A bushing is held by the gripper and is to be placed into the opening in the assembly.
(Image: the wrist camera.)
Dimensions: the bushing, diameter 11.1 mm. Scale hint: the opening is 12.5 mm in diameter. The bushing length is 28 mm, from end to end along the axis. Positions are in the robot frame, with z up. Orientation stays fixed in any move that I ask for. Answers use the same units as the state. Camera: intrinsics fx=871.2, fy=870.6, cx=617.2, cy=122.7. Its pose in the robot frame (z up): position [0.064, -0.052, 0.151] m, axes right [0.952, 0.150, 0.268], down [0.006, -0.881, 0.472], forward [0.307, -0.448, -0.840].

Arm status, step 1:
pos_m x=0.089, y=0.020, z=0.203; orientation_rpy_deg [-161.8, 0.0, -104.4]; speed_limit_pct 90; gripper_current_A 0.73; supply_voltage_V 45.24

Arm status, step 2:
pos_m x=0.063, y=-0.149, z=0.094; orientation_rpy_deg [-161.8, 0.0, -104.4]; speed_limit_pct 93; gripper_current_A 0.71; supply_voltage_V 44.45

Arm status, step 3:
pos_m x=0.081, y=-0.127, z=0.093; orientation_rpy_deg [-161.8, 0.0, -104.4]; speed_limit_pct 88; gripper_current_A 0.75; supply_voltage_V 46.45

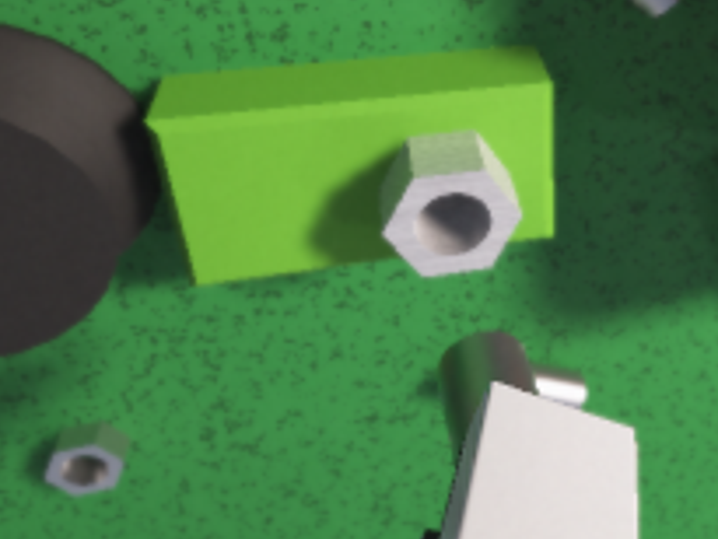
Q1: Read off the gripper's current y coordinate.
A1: -0.127
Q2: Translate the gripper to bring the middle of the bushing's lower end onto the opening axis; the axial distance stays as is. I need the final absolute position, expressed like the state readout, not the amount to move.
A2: x=0.082, y=-0.133, z=0.093
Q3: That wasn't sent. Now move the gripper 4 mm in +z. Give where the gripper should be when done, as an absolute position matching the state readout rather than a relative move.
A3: x=0.081, y=-0.127, z=0.097
